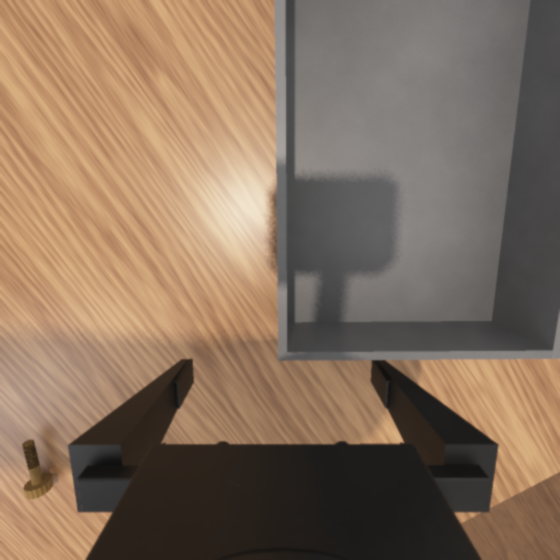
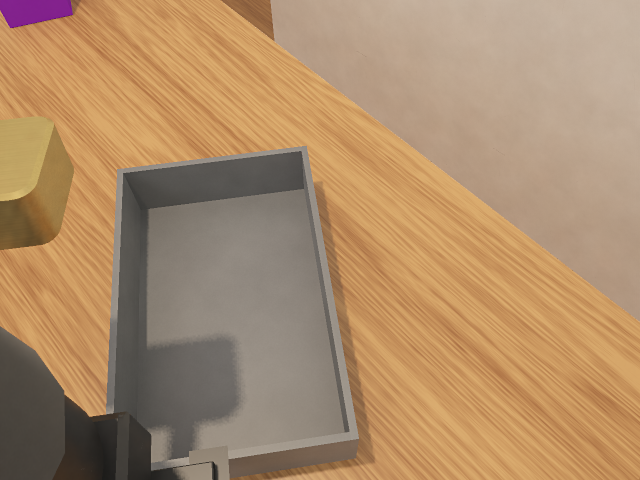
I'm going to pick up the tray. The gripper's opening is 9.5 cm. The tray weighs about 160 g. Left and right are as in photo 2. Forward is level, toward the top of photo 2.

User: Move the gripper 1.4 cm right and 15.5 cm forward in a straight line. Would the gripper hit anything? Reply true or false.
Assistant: true
